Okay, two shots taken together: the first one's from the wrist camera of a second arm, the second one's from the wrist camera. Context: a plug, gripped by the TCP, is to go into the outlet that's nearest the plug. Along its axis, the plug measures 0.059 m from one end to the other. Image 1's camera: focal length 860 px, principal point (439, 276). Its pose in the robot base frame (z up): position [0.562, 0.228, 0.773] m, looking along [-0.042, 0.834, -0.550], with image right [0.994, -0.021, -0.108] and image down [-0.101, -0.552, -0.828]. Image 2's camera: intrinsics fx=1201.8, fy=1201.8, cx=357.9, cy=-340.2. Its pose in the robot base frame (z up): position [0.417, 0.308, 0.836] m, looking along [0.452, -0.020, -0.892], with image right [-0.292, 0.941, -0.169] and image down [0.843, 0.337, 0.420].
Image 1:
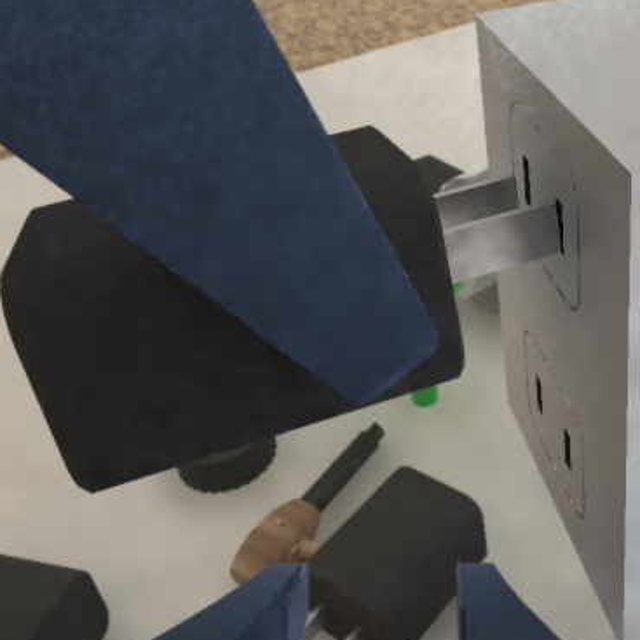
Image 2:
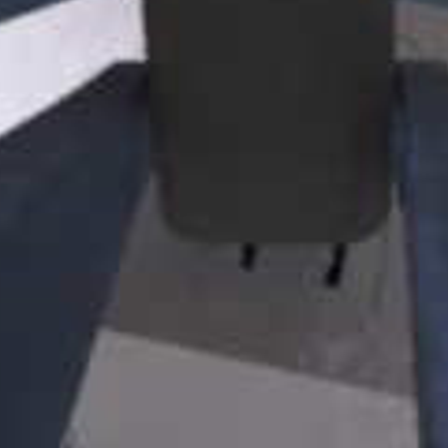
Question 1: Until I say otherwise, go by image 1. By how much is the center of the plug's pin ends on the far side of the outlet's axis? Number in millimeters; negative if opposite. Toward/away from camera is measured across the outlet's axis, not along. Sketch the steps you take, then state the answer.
Image 1: tip at (536, 210), outlet at (542, 203)
Image 2: tip at (282, 247), outlet at (292, 256)
Let g be the gap along the axis, d the offset away from image 1's camera, and s the offset downward in image 1
s ≈ 0.7 mm
In image 1 it looks 1.0 mm out along the axis: 0.96 g + 0.27 d = 1.0
In image 2 it looks -1.6 mm across the axis (right is positive): 0.92 d - 0.39 s = -1.6
Solving: g = 1.4 mm, d = -1.4 mm
Answer: -1.4
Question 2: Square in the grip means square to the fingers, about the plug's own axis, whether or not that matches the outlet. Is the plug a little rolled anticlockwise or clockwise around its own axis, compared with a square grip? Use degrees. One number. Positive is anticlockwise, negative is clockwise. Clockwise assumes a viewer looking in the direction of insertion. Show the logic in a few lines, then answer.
Across its tip, its midline runs from (533, 187) to (539, 233)
Square in the fingers, that would run from (533, 187) to (539, 233)
So it's rolled about 0°
Answer: 0
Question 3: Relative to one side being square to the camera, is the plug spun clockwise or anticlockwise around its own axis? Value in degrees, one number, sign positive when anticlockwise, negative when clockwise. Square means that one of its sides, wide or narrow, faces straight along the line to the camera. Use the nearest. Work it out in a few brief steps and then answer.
Across its tip, its midline runs from (533, 187) to (539, 233)
Square to the camera, that would run from (529, 186) to (542, 234)
So it's rolled about 22° clockwise
Answer: -22
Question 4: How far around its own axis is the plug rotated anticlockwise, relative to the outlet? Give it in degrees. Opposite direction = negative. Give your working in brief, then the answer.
Across its tip, its midline runs from (533, 187) to (539, 233)
Matched to the outlet, that would run from (534, 188) to (537, 232)
So it's rolled about 10° anticlockwise
Answer: 10
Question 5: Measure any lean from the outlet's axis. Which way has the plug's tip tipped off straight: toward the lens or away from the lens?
Away from the lens, by 4°.
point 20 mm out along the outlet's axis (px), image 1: (390, 235)
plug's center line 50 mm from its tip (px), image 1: (135, 323)
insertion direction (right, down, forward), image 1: [0.97, -0.21, 0.13]
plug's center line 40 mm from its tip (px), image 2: (274, 30)
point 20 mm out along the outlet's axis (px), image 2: (302, 157)
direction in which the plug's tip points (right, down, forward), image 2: [0.00, 0.91, 0.41]
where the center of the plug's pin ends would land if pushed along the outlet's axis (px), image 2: (281, 254)
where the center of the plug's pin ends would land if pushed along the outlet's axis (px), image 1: (546, 208)
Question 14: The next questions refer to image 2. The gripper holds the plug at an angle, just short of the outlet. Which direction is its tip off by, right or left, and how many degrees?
Right, 5 degrees
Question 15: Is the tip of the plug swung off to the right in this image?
Yes.
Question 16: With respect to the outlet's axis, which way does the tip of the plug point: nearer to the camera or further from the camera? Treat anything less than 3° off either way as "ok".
ok
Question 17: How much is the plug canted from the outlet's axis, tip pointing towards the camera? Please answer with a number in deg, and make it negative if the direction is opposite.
1
